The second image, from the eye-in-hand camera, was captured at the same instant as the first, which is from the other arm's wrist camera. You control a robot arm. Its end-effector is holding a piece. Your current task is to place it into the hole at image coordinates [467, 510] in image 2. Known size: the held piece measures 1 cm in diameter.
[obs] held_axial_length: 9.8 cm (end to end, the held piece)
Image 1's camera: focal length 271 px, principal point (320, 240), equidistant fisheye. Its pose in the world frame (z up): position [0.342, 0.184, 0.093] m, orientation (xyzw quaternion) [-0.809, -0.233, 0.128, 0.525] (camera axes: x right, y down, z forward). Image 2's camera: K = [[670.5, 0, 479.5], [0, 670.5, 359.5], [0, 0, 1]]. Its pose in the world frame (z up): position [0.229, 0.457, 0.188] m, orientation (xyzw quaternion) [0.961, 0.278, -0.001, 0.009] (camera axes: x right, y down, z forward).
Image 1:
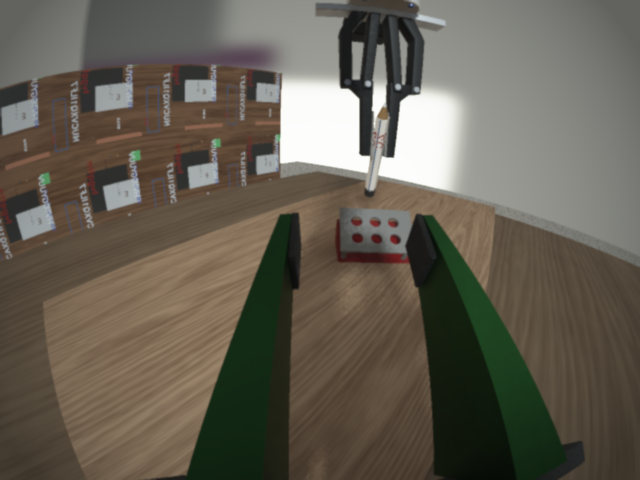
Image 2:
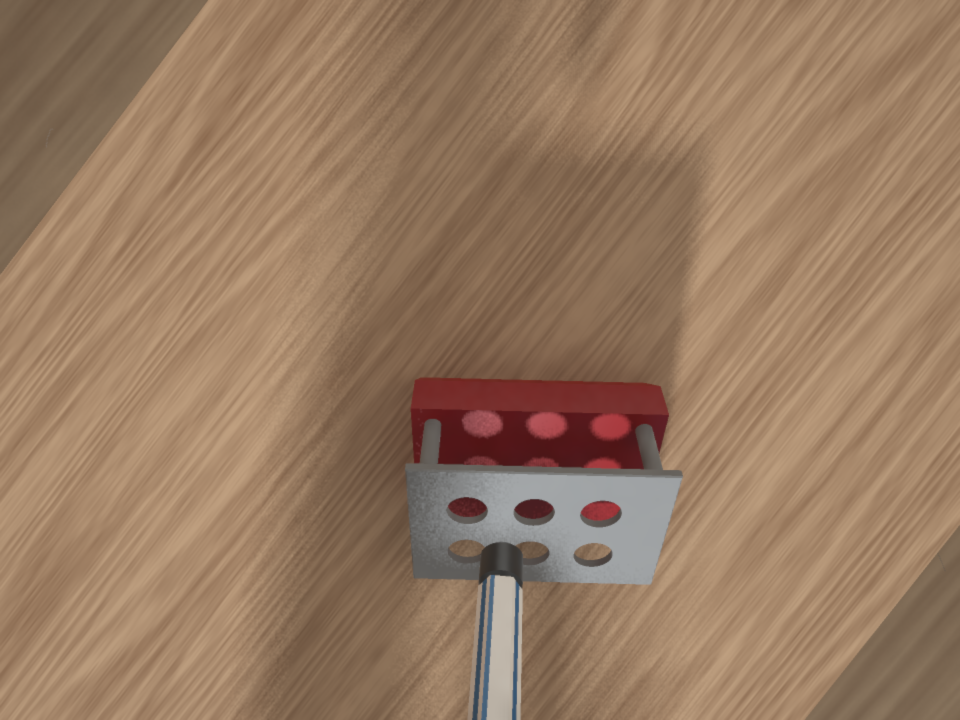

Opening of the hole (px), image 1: (356, 221)
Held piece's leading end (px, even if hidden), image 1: (369, 194)
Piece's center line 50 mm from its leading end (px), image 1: (376, 153)
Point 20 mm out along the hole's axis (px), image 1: (359, 209)
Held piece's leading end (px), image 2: (502, 552)
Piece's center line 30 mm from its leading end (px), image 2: (496, 674)
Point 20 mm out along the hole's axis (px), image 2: (464, 572)
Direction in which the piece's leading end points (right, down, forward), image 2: [0.07, -0.57, 0.82]
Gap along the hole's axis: 24.6 mm
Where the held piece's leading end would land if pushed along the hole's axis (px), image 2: (501, 474)
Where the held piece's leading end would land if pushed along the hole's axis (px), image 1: (364, 209)

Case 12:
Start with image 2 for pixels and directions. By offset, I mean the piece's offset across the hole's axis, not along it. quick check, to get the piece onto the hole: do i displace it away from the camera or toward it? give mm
away from the camera, 14.9 mm

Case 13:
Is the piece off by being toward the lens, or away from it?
Toward the lens, 14.9 mm.

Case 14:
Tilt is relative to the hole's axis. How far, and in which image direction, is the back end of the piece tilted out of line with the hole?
3° to the left

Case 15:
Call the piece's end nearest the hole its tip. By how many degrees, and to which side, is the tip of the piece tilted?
3° to the right

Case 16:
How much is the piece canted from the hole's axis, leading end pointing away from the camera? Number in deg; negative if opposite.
3

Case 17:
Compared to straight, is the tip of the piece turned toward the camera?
No

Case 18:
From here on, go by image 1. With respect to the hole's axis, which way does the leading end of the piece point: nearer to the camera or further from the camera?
Nearer
